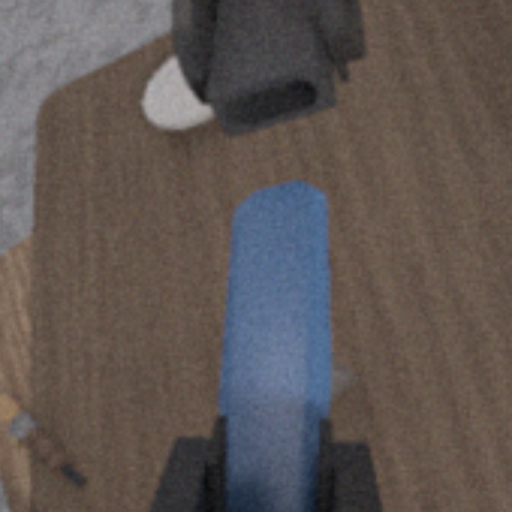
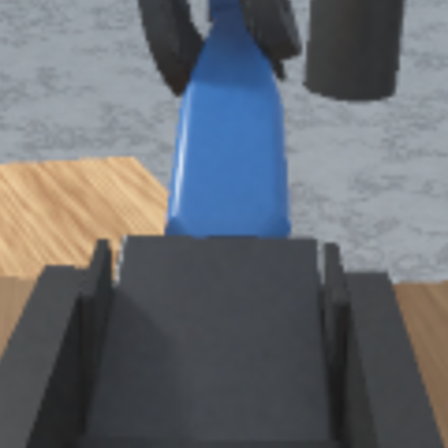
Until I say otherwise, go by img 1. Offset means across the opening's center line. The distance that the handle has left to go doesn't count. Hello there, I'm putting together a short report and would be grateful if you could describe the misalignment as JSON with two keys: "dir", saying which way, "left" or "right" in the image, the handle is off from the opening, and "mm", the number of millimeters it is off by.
{"dir": "right", "mm": 2.1}
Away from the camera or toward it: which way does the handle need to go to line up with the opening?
toward
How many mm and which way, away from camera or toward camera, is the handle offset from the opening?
6.7 mm away from the camera.
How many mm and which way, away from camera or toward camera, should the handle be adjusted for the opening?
6.7 mm toward the camera.
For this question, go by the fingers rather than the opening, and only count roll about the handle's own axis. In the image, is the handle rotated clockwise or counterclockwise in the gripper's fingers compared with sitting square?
counterclockwise
